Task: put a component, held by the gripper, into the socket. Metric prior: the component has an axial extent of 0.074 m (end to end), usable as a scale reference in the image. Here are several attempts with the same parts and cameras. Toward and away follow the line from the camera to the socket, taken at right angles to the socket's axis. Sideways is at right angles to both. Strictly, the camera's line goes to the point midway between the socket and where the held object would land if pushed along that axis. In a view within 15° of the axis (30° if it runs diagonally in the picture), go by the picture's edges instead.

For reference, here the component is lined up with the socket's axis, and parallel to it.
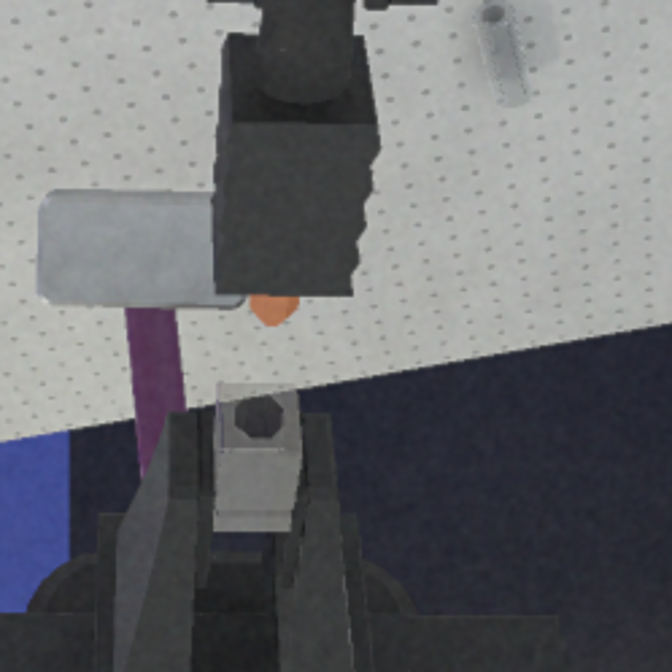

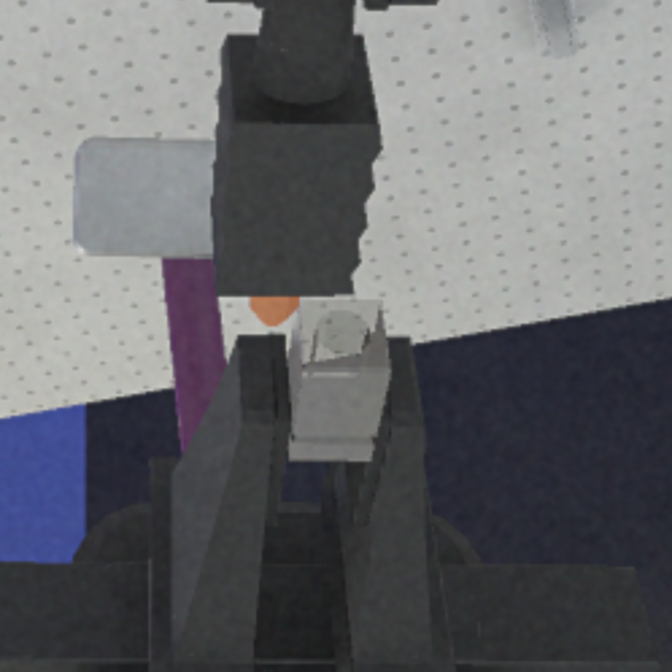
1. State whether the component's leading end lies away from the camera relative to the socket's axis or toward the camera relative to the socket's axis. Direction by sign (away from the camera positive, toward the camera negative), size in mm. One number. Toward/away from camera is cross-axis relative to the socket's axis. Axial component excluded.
-2

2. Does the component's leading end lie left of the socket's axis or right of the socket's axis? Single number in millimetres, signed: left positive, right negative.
9

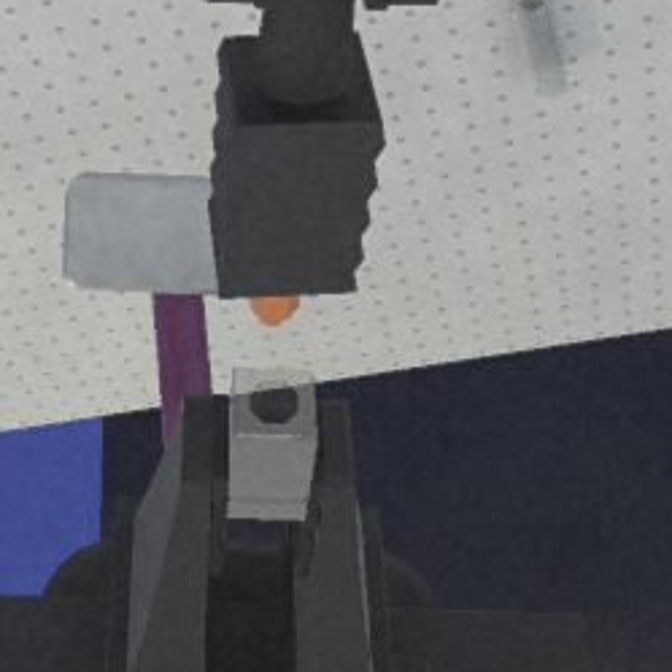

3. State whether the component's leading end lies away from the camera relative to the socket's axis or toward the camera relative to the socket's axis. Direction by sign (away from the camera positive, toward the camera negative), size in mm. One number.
1

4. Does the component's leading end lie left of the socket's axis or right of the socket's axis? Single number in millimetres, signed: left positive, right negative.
2

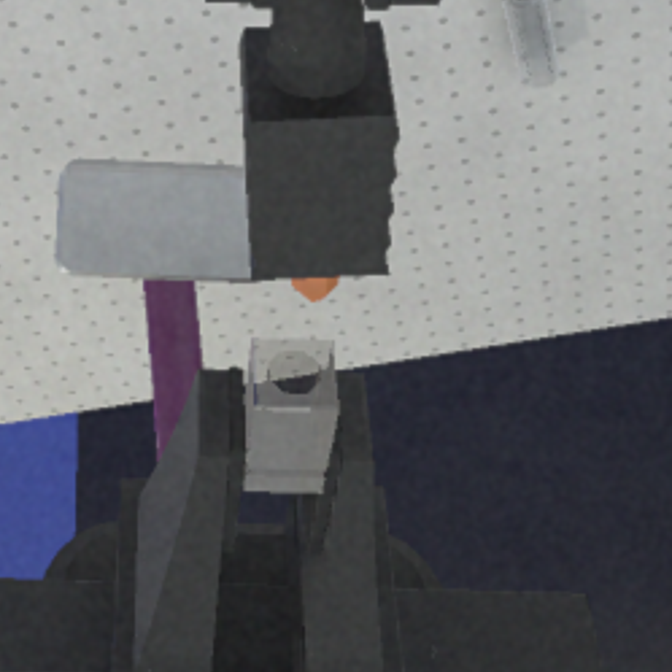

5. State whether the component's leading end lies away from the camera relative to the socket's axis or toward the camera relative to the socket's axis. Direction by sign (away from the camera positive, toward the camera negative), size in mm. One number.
3

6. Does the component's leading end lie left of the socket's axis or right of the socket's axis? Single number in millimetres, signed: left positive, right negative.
-1

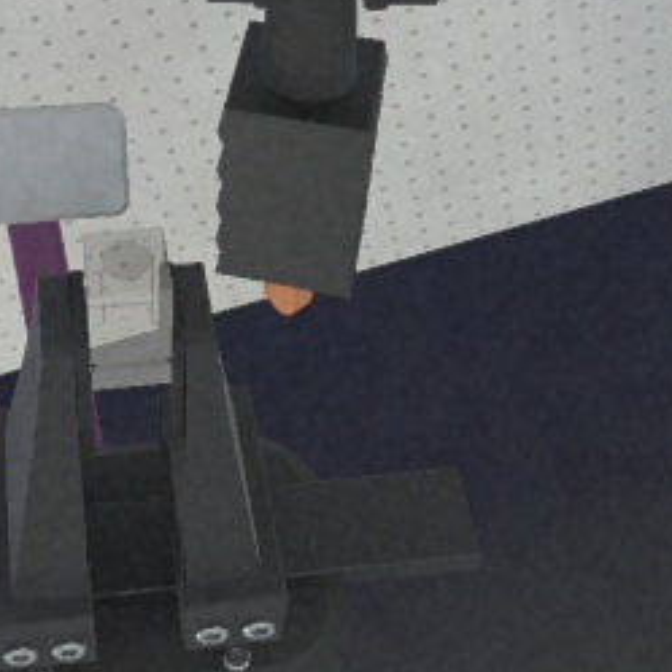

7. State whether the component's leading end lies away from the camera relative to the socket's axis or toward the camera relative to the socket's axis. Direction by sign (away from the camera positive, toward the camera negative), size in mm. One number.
-8

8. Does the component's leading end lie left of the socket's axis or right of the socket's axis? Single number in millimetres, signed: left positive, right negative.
-22

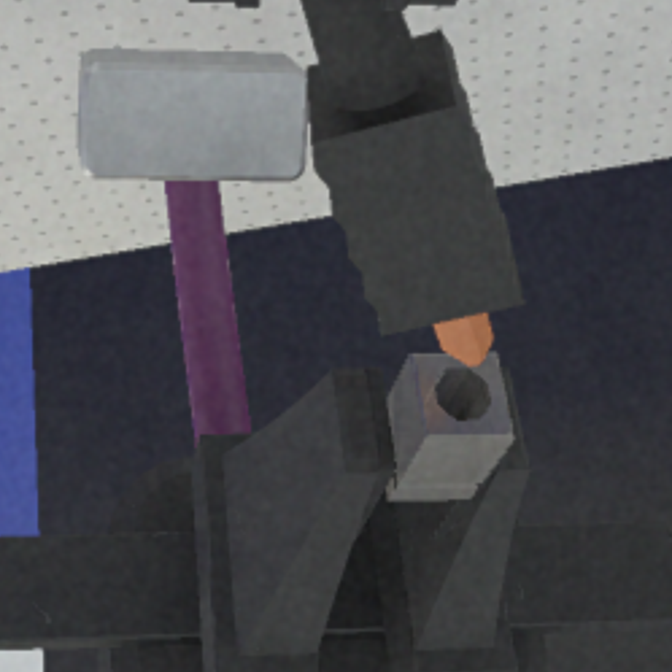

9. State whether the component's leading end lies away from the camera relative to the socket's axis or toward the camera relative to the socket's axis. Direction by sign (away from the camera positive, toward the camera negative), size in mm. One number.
2

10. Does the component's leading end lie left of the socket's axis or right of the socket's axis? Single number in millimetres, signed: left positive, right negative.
1

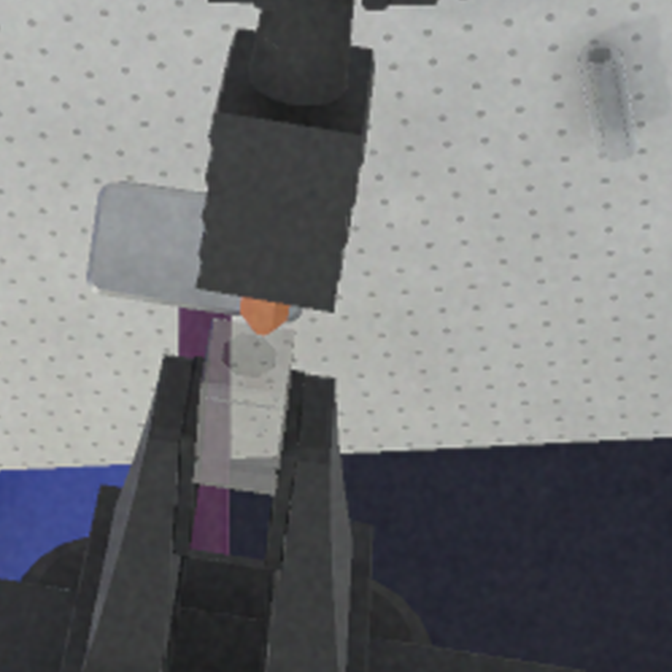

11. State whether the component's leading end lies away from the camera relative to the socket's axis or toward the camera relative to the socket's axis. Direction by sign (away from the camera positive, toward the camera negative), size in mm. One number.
0

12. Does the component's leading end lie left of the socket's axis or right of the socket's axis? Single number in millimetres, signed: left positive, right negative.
-1

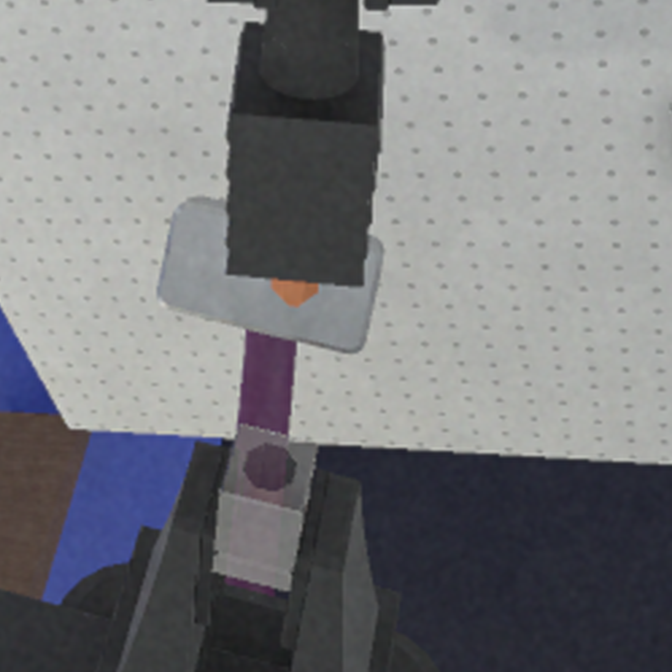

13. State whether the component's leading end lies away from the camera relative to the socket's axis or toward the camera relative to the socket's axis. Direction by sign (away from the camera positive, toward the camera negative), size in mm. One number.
12

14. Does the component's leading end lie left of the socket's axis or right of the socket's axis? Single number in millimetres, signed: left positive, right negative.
0
